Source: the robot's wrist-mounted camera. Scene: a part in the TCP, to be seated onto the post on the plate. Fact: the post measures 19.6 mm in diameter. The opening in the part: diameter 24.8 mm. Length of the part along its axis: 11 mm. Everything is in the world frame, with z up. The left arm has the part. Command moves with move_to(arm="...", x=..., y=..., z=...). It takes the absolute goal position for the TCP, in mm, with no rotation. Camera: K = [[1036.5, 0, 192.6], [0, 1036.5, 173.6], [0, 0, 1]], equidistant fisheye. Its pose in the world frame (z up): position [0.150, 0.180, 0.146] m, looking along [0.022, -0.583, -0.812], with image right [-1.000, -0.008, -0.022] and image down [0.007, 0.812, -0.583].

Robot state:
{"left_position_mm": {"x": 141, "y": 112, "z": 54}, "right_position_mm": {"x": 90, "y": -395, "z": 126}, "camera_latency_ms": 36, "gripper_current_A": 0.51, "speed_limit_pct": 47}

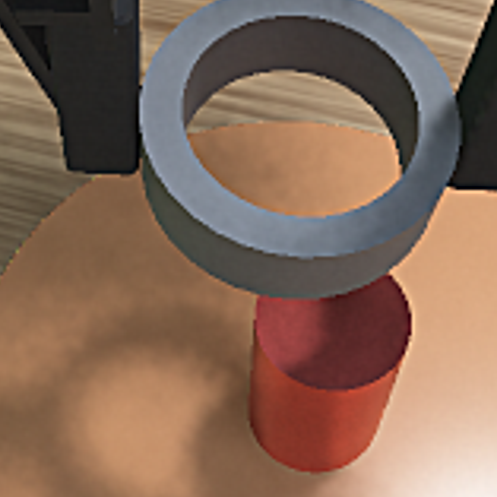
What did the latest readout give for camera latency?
36 ms
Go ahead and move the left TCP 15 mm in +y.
move_to(arm="left", x=141, y=127, z=54)
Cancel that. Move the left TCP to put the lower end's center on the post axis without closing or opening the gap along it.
move_to(arm="left", x=135, y=121, z=54)
